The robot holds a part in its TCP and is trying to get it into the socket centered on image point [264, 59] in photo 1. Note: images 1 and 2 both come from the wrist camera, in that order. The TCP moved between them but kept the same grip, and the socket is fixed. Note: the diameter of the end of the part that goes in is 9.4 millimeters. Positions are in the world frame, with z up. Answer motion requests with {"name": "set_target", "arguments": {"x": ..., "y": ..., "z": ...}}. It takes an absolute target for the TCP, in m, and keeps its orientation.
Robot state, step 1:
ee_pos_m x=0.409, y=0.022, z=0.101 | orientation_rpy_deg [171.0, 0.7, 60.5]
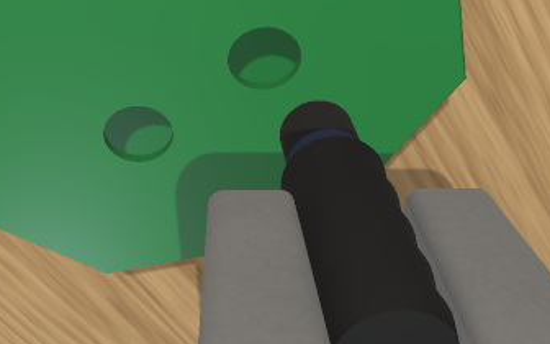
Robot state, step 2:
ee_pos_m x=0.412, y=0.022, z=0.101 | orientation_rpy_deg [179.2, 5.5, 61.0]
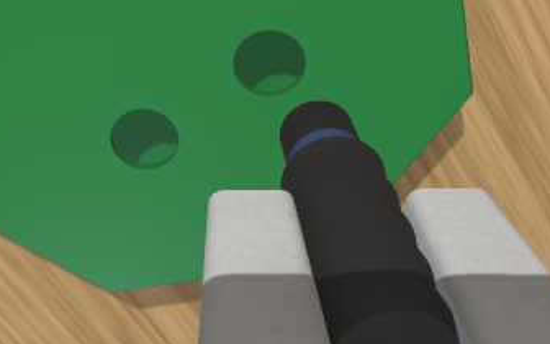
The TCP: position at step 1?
x=0.409, y=0.022, z=0.101
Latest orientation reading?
[179.2, 5.5, 61.0]
